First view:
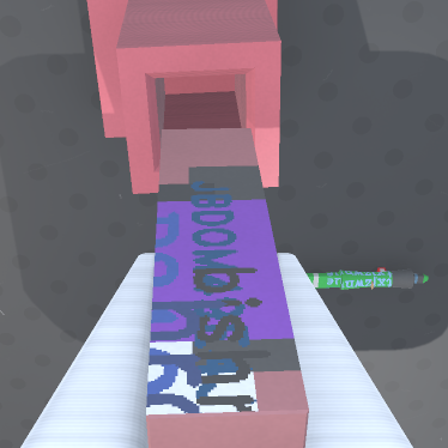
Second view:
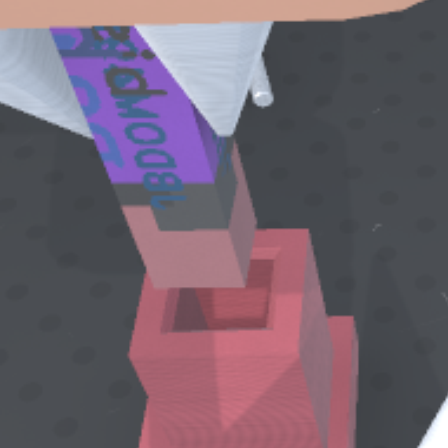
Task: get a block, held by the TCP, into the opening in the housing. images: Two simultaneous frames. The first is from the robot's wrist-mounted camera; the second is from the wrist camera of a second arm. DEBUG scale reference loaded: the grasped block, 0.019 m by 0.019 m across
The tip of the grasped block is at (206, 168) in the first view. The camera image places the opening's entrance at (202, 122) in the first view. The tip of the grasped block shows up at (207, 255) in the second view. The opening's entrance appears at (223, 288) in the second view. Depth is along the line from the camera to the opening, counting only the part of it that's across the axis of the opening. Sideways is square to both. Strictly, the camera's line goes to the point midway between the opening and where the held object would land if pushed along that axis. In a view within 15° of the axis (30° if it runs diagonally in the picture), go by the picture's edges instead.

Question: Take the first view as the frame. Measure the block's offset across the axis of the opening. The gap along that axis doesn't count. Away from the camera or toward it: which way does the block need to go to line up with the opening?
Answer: toward

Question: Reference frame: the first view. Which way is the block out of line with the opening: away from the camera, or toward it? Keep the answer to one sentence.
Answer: It is out of line away from the camera.

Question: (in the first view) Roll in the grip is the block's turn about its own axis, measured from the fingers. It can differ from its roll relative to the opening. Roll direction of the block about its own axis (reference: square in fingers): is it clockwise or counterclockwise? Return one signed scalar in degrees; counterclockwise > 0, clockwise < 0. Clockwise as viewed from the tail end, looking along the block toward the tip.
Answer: 0

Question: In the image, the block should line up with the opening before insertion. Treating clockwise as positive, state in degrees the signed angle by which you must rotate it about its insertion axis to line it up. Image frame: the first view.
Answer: -2°

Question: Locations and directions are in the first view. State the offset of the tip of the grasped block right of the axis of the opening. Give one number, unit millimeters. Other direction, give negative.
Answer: 0.3
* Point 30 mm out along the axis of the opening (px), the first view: (206, 181)
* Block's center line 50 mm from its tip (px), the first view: (216, 308)
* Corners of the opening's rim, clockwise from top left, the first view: (154, 81), (246, 76), (247, 159), (161, 164)
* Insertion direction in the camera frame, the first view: [-0.04, -0.55, 0.83]
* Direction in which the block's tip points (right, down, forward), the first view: [-0.04, -0.55, 0.83]
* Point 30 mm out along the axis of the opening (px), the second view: (193, 196)
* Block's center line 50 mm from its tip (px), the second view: (146, 70)
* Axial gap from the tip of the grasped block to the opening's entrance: 16.1 mm
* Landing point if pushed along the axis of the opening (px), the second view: (222, 301)
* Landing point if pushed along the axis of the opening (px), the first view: (204, 137)
